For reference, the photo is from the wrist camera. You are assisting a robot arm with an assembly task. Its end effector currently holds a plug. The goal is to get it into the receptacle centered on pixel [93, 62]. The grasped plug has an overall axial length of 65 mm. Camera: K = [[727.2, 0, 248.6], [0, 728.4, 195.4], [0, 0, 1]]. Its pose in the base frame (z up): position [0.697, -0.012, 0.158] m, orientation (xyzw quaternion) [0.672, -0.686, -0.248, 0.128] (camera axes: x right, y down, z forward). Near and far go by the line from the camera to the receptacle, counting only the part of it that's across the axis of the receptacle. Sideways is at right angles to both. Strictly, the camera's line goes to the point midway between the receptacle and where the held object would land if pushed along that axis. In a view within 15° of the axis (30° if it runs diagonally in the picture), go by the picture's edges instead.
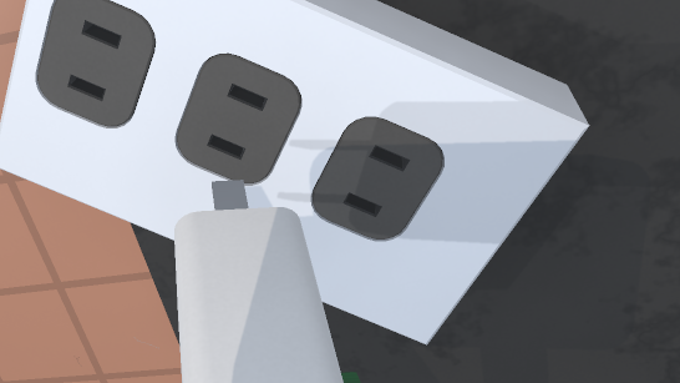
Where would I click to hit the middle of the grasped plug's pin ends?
(227, 206)
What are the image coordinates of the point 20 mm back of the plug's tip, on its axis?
(237, 276)
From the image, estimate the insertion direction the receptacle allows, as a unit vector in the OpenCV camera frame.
[0.16, -0.51, 0.84]
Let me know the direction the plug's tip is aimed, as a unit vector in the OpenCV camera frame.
[-0.12, -0.63, 0.77]
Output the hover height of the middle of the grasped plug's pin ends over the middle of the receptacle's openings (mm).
12
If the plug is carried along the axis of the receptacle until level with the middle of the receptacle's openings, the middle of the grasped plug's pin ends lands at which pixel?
(237, 177)
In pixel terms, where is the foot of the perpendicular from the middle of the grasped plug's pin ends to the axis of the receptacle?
(72, 84)
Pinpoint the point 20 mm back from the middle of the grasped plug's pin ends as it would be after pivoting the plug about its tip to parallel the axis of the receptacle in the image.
(206, 264)
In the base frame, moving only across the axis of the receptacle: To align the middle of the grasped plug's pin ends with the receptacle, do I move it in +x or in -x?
+x
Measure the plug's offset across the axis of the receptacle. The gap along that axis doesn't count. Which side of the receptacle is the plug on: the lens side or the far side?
the far side
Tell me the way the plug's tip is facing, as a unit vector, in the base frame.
[0.15, 0.26, -0.95]
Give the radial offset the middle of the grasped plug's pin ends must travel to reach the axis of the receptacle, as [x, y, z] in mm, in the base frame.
[26.8, 28.3, 0.0]
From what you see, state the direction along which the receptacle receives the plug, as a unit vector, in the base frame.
[0.00, 0.00, -1.00]
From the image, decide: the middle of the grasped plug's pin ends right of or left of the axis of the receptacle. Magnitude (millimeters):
38 mm right
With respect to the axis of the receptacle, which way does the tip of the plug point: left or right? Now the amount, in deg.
18 degrees left
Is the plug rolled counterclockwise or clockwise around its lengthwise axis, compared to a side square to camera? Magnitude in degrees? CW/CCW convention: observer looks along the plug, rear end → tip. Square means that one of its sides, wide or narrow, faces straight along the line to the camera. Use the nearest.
7 degrees clockwise
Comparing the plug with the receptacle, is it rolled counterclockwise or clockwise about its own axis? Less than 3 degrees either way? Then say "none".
Counterclockwise
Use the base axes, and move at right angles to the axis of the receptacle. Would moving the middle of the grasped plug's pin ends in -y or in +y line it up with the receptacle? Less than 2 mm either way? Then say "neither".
+y
